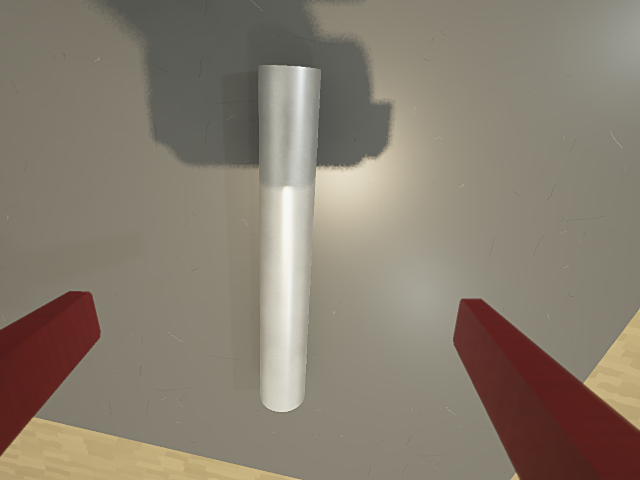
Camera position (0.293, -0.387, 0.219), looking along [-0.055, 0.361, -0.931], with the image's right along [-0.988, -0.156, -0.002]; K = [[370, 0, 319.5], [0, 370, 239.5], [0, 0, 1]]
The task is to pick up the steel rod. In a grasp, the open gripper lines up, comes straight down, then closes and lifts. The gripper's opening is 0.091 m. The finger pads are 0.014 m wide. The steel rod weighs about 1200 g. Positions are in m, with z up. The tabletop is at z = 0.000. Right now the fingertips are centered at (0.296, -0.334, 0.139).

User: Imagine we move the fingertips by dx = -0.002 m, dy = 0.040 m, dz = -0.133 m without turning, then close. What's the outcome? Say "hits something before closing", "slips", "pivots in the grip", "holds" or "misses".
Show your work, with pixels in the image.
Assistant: Open fingertips: (223, 251) and (368, 253)
Their height above the table: 0.006 m
Way in: clear.
The fingers overlap it by 0.025 m from their tips.
Width at the pads: 0.031 m
Once gripped, the pads press on it head-on.
Weight: about 1200 g
Center of mass: (285, 259), 0.001 m horizontally from the middle of where it's gripped
The pads can hold that.
Answer: holds
